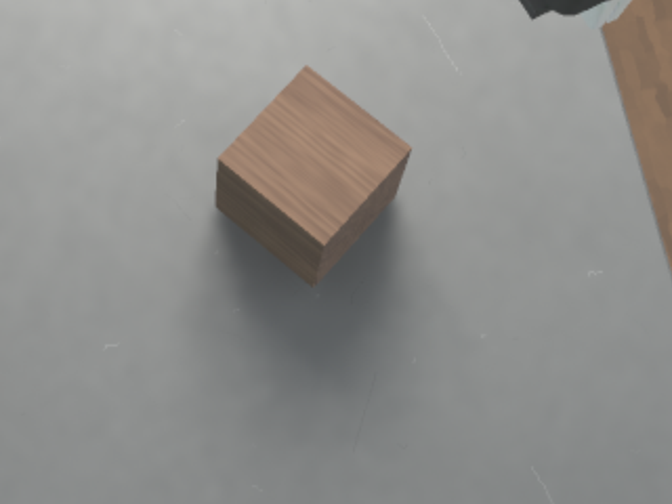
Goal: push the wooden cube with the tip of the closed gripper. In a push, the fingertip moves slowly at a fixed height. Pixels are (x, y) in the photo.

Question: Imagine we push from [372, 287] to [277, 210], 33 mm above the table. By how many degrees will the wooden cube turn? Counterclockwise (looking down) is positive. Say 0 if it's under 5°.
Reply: -39
